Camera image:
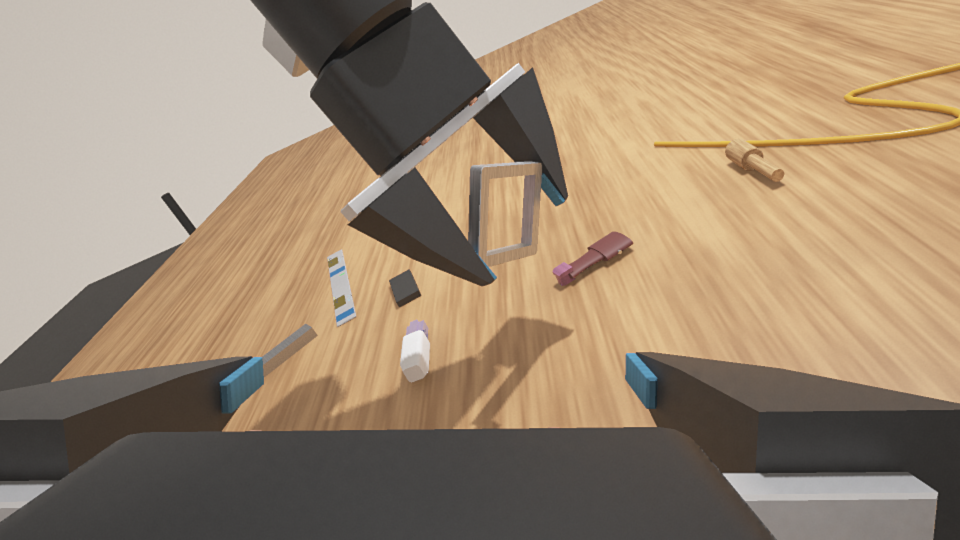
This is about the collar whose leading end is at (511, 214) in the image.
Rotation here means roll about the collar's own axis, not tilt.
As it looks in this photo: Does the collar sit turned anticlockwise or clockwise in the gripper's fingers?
Clockwise
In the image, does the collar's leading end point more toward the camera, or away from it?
Toward
